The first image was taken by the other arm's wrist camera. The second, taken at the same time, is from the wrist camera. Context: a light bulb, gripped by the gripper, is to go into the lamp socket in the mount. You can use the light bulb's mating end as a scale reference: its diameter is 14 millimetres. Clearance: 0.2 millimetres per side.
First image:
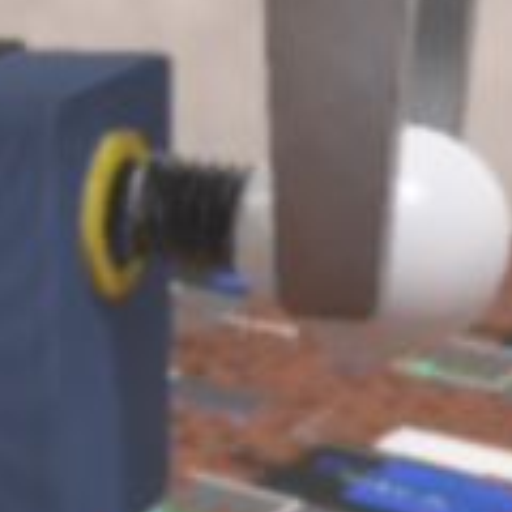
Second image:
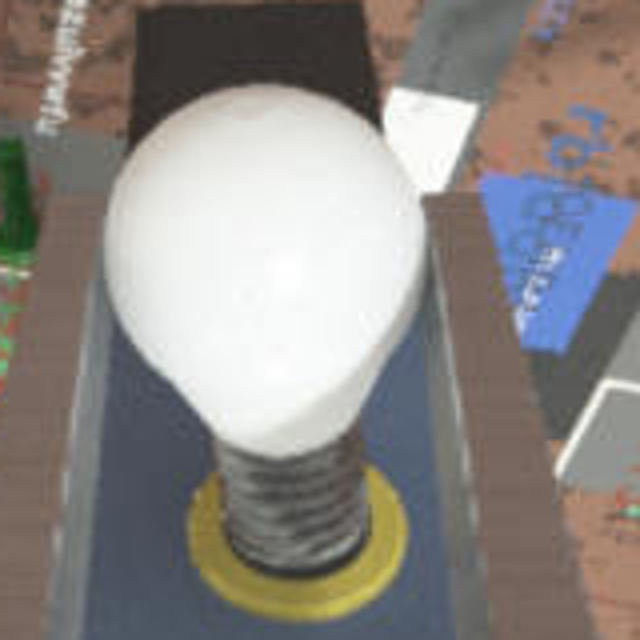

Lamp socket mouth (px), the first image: (125, 214)
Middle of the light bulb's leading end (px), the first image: (140, 205)
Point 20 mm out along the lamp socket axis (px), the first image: (281, 226)
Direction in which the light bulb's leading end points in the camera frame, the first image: [-0.92, -0.21, 0.33]
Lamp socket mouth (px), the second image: (296, 520)
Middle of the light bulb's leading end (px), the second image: (296, 516)
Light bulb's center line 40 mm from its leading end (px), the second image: (253, 150)
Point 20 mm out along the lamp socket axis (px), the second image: (294, 367)
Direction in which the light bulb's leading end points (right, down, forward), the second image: [0.12, 0.87, 0.48]
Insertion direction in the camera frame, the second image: [0.05, 0.82, 0.57]
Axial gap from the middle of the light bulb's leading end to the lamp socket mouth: 2.0 mm
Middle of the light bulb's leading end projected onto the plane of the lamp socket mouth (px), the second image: (296, 530)
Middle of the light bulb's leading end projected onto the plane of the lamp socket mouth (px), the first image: (125, 204)
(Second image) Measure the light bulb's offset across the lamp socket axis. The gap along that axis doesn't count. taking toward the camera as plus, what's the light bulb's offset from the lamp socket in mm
+1.3 mm
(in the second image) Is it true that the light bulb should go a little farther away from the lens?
Yes
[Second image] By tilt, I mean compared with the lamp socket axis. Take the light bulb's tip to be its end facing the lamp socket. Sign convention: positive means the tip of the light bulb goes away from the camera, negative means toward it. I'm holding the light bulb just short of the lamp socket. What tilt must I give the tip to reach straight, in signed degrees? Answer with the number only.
6
